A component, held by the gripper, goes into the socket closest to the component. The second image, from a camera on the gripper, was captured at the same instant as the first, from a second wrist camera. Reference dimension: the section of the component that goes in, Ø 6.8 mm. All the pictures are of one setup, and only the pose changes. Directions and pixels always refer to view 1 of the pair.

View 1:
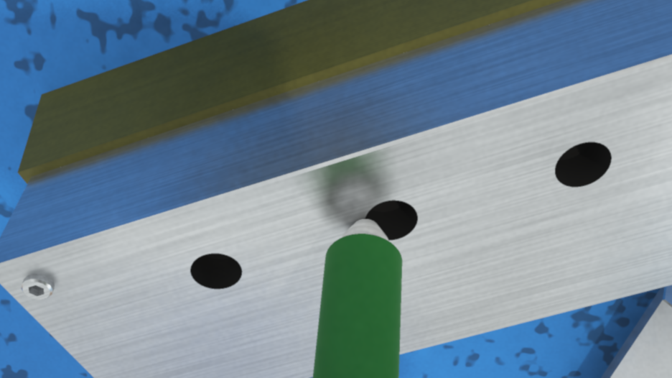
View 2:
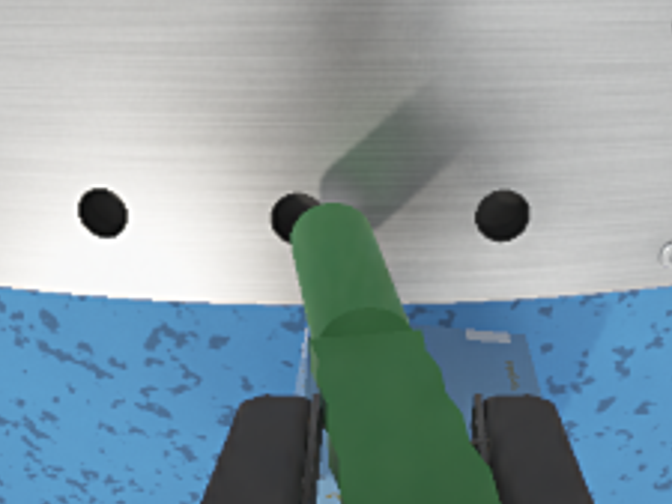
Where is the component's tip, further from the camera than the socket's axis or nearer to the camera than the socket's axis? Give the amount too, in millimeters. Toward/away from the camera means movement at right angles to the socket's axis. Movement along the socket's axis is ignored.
0 mm
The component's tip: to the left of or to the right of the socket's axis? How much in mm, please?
Left, 4 mm
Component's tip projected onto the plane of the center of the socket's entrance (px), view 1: (365, 226)

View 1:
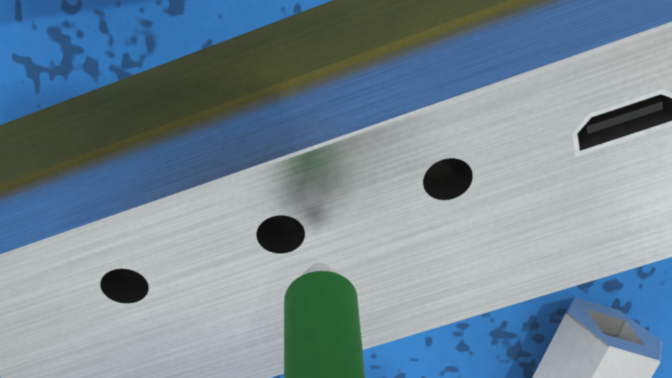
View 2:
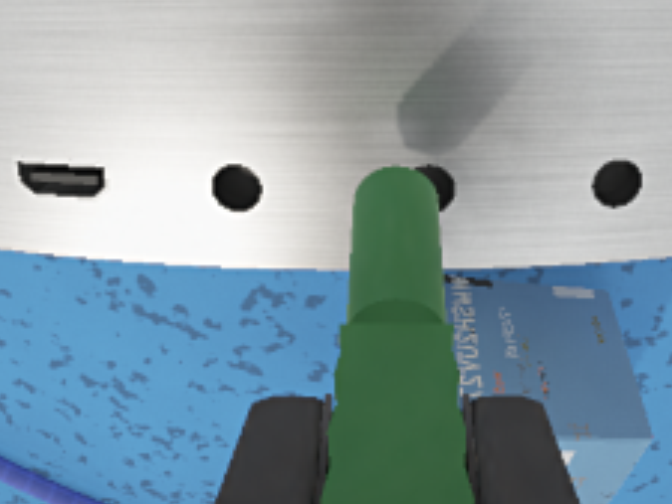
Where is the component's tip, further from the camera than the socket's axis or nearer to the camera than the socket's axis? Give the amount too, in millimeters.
Further, 2 mm
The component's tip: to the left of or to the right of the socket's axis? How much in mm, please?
Right, 6 mm
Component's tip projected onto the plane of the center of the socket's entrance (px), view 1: (316, 244)

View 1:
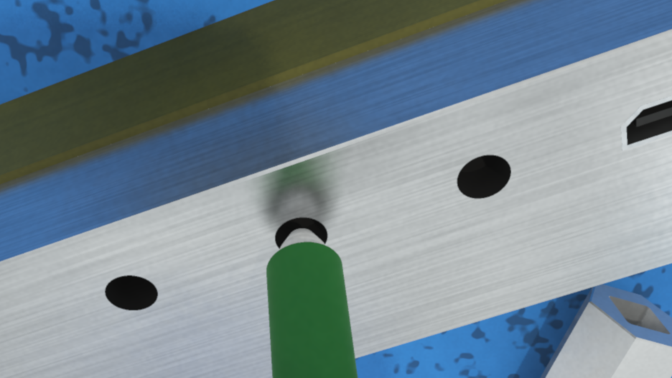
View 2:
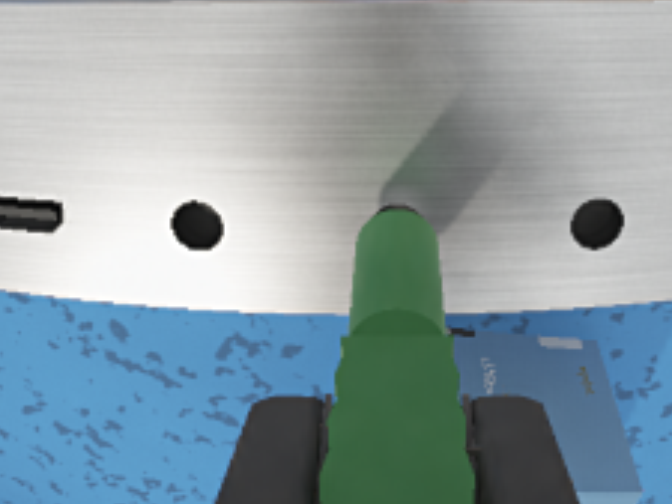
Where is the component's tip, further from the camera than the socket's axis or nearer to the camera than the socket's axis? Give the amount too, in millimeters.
0 mm
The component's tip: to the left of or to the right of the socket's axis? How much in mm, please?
0 mm
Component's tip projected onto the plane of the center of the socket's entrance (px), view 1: (301, 237)
